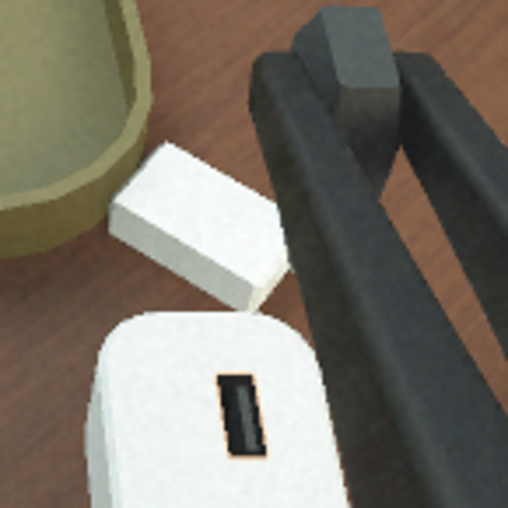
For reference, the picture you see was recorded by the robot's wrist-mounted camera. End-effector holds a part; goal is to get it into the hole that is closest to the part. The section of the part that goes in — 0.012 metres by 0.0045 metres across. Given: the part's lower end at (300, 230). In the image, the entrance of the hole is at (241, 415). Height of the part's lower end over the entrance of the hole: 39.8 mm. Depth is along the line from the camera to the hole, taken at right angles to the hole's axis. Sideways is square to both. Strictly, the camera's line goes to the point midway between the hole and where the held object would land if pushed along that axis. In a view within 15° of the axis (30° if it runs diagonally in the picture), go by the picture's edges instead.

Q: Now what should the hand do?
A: It's lined up and straight, so push it straight in.
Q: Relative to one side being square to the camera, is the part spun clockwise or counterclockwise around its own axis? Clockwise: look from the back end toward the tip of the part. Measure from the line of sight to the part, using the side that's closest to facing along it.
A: Counterclockwise
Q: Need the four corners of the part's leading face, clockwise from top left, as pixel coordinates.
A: (272, 189), (310, 189), (329, 274), (289, 274)
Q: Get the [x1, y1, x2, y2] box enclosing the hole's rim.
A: [216, 374, 267, 457]
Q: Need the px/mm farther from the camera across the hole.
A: 6.5
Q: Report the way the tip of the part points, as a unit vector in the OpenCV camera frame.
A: [-0.05, 0.67, 0.74]
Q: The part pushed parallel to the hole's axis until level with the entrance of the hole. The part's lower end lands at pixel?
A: (241, 415)
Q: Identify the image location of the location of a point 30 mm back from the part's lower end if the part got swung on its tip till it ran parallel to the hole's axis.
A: (358, 48)
